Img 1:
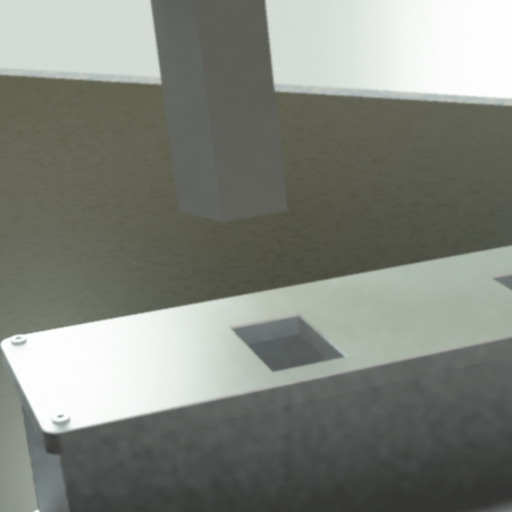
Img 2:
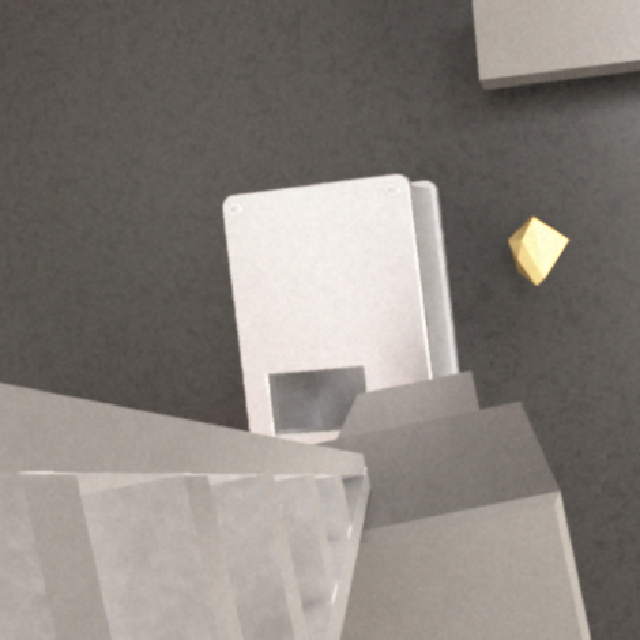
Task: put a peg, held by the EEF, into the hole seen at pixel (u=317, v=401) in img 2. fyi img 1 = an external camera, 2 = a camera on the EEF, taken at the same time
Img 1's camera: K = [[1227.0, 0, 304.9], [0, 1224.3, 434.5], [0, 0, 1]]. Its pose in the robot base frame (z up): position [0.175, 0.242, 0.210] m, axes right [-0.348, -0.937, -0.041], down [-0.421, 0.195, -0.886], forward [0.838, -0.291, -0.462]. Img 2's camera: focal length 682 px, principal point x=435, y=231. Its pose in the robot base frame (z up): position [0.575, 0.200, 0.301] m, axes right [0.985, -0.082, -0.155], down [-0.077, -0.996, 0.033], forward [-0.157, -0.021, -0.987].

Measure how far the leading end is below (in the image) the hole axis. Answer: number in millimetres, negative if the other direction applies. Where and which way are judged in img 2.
-5

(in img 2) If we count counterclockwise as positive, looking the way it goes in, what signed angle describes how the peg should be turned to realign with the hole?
-5.0°

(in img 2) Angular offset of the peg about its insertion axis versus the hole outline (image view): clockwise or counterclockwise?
counterclockwise

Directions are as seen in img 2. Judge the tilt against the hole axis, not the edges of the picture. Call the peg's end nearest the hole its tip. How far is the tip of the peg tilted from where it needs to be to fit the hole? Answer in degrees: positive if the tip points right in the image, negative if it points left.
-8.5°

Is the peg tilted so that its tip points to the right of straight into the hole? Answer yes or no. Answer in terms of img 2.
no

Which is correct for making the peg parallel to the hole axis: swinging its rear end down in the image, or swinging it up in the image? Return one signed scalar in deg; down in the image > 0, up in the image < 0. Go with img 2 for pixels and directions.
1.0

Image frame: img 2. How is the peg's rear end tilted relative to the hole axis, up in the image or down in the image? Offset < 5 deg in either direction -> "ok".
ok
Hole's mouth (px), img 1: x=286, y=341
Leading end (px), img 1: x=231, y=210
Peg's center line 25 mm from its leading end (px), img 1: x=221, y=128
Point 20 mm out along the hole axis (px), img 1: x=283, y=276
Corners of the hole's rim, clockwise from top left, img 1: x=230, y=327, x=298, y=314, x=346, y=355, x=273, y=371
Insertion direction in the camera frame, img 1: [0.04, 0.89, 0.46]
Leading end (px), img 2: x=421, y=416
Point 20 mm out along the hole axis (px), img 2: x=298, y=418
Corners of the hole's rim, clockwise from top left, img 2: x=266, y=375, x=362, y=367, x=370, y=428, x=274, y=435
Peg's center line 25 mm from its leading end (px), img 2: x=419, y=443
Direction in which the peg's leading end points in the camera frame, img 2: [0.01, -0.02, 1.00]
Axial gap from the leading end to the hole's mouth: 28 mm
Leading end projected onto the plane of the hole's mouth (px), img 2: x=435, y=392
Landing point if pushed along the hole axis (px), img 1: x=237, y=294

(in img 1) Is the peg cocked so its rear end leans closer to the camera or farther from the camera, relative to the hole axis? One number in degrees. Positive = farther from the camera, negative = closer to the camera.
8.1

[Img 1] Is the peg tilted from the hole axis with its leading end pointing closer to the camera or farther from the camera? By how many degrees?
8.1 deg closer
